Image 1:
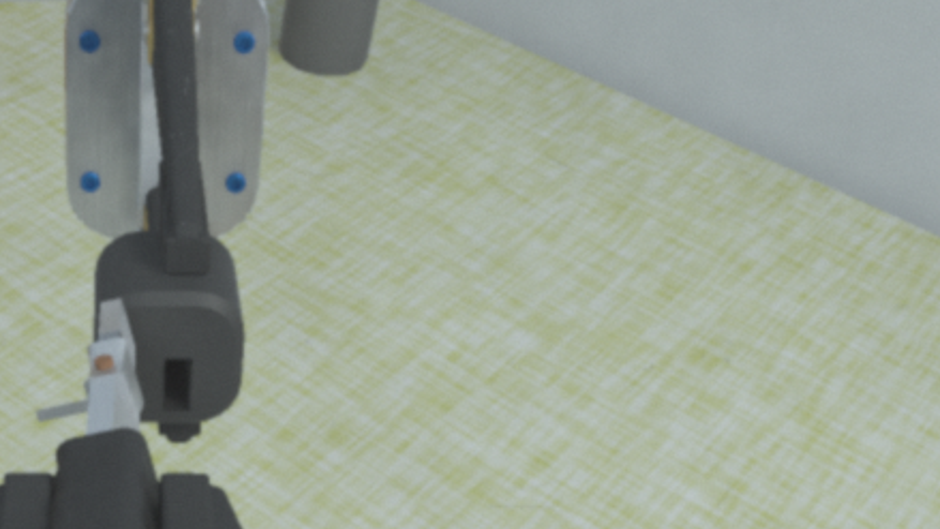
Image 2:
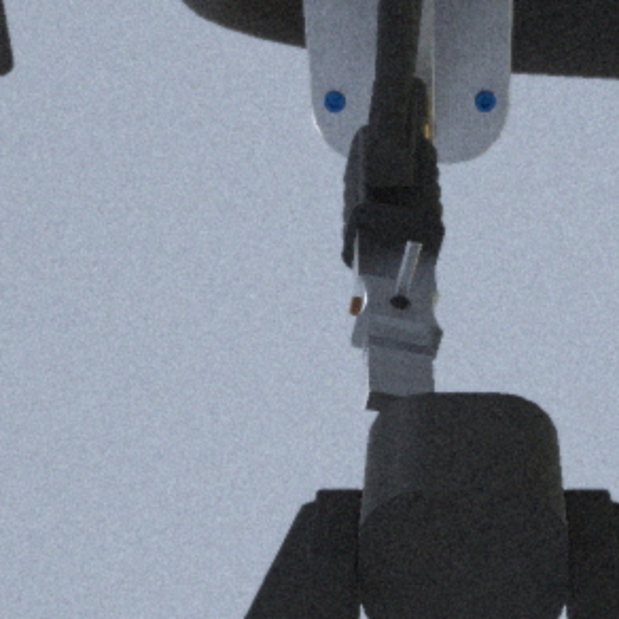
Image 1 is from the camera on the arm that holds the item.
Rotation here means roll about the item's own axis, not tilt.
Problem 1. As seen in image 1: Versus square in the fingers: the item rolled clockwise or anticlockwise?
anticlockwise
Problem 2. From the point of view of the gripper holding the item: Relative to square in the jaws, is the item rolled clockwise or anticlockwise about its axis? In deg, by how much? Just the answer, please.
anticlockwise, 15°
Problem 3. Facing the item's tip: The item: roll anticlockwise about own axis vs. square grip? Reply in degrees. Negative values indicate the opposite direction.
-15
